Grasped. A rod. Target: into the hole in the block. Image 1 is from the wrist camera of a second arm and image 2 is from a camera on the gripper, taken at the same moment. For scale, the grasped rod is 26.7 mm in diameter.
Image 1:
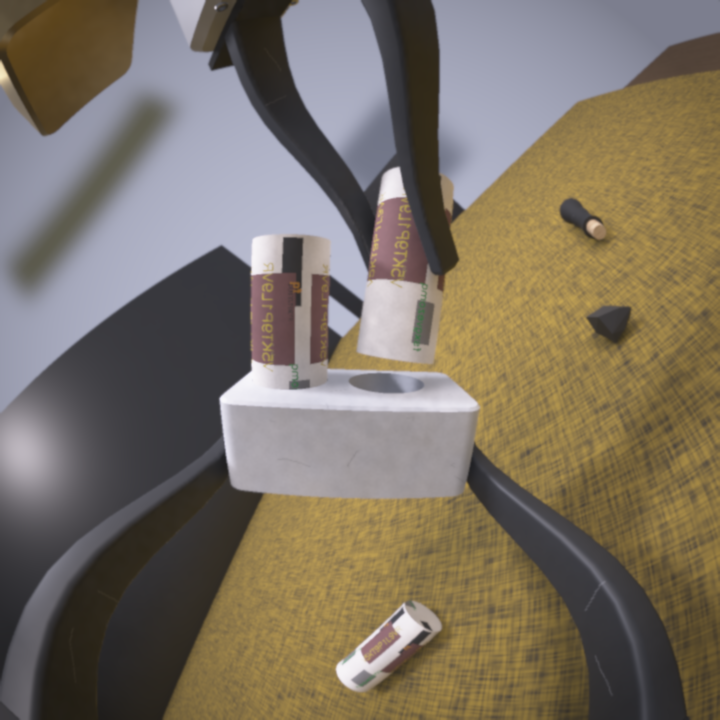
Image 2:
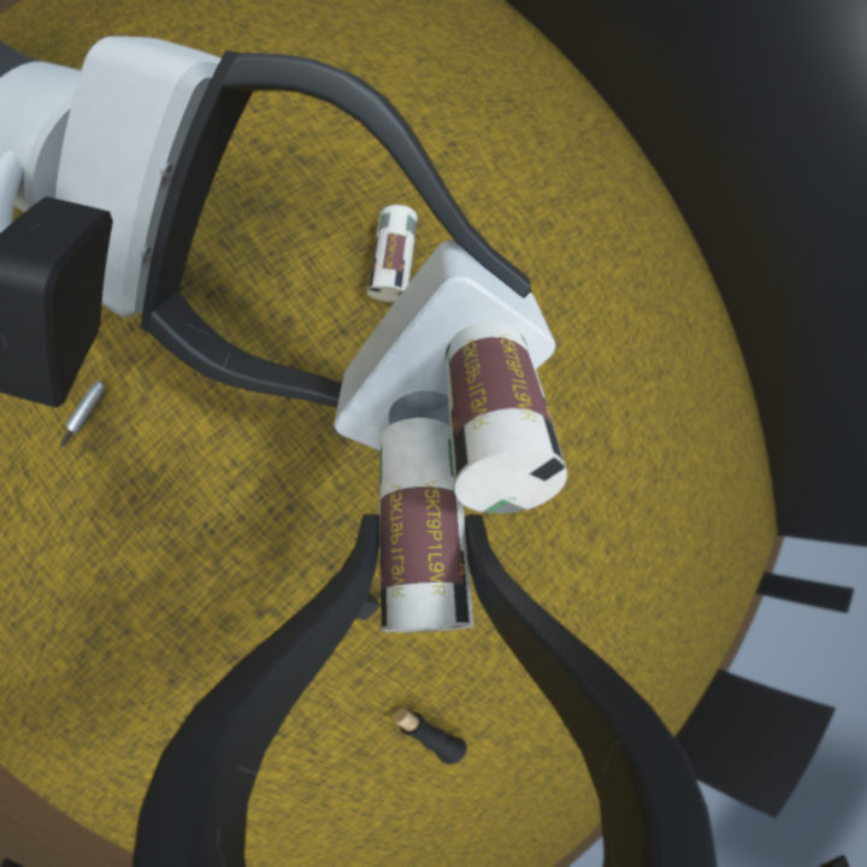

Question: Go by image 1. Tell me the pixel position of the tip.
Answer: [395, 357]
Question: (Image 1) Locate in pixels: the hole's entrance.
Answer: [386, 382]
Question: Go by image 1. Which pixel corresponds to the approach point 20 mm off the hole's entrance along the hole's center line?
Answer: [389, 325]
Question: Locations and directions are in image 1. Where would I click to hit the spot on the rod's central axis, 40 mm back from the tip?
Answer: [410, 244]
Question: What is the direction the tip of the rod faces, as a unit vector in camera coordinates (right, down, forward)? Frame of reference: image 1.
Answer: [-0.14, 0.99, 0.09]
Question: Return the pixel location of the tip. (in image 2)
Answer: [418, 439]
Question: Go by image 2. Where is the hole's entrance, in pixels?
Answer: [425, 417]
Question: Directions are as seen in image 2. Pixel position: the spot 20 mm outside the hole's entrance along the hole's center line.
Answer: [425, 461]
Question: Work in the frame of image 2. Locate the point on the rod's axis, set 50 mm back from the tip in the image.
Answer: [424, 582]
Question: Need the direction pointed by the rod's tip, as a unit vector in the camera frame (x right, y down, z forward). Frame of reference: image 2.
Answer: [-0.05, -0.85, 0.52]
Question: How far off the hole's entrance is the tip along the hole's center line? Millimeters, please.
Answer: 9 mm
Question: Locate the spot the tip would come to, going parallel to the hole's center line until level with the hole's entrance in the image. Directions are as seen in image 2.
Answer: [418, 419]
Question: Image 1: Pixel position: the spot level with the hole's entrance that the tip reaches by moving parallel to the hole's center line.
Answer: [393, 383]
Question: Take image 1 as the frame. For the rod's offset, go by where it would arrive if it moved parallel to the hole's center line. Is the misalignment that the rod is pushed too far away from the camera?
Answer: No
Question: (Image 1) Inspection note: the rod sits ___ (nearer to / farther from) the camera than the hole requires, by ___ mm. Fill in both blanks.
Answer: Nearer to, 1 mm
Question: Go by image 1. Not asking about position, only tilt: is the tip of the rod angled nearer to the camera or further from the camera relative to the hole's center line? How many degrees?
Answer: nearer, 7.5 degrees
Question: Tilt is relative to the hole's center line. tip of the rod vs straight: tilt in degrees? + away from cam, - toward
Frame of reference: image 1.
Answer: -7.5°
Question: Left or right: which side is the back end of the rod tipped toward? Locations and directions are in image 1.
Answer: Right
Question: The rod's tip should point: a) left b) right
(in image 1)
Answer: b
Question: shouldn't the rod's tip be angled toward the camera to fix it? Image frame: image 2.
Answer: no
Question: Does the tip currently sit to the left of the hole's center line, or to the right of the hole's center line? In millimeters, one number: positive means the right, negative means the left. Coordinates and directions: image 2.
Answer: -3
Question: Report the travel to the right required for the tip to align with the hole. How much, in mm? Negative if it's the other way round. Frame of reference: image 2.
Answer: 3
